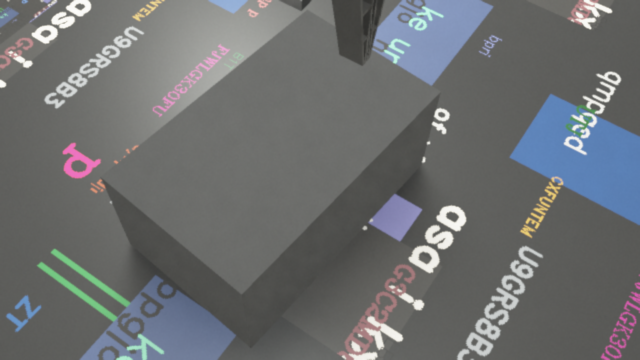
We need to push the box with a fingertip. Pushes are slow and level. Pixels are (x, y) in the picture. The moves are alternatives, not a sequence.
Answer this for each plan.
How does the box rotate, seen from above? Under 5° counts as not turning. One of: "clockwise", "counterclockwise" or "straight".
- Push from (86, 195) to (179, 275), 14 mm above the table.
counterclockwise
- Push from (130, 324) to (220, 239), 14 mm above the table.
straight
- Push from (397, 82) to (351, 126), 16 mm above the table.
straight
